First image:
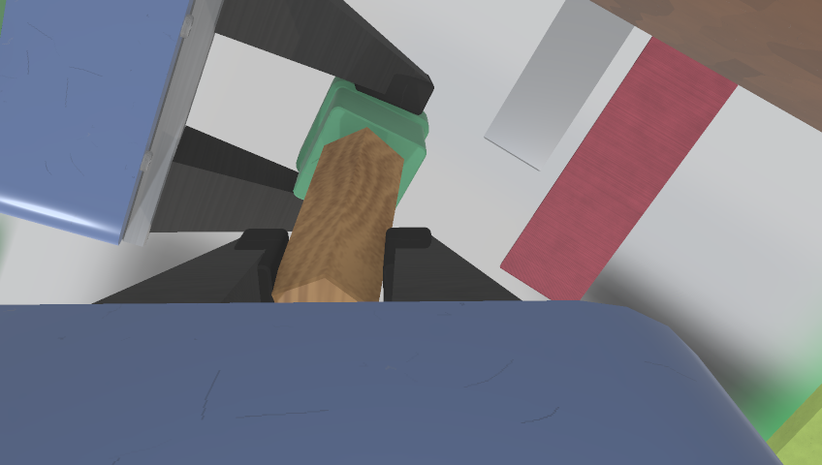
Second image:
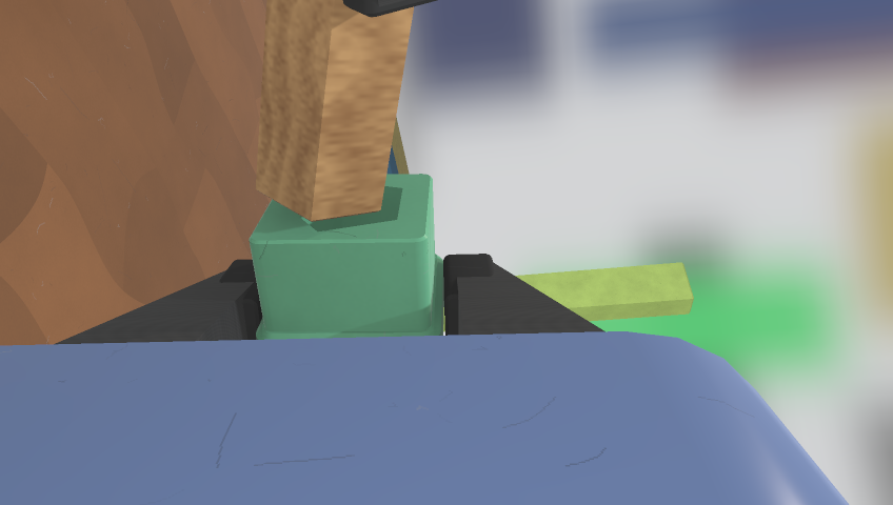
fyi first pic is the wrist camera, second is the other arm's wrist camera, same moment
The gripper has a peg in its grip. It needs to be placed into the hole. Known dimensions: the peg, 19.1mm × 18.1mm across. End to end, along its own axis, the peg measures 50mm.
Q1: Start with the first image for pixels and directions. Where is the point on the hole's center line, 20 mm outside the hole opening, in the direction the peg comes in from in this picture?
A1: x=355, y=210

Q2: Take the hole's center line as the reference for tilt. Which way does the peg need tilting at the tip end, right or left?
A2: Left

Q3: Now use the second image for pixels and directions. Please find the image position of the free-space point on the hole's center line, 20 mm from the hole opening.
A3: x=335, y=77

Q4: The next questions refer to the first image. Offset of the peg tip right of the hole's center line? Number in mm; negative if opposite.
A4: 1

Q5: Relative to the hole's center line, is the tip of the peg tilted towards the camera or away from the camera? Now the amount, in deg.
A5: towards, 11.1 deg

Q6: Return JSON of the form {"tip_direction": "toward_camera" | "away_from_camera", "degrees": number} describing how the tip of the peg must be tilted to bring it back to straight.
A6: {"tip_direction": "away_from_camera", "degrees": 11.1}

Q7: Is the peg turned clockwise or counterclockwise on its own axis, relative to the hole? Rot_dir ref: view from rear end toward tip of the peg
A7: counterclockwise

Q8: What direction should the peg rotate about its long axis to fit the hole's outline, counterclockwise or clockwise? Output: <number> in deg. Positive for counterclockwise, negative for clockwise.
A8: -19.2

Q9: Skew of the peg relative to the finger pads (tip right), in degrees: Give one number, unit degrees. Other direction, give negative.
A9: 5.6

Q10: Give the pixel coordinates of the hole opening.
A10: x=359, y=173

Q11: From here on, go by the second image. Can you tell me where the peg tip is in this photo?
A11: x=321, y=194

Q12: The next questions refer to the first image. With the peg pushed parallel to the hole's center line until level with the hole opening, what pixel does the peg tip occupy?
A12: x=363, y=158

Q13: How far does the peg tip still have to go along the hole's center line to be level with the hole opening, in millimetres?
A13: 2 mm

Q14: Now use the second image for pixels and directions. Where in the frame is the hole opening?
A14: x=348, y=203

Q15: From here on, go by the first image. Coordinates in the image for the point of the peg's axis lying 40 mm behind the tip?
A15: x=332, y=277

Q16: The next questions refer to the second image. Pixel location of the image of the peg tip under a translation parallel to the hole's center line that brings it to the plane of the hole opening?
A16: x=322, y=206

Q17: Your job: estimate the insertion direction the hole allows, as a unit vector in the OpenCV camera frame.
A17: [0.03, 0.88, 0.48]

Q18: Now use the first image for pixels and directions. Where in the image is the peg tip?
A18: x=363, y=162

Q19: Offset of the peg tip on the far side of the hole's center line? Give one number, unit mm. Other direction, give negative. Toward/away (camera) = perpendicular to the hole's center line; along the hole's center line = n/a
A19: -4

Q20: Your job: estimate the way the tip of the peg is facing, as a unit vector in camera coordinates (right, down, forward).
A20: [0.10, -0.63, 0.77]
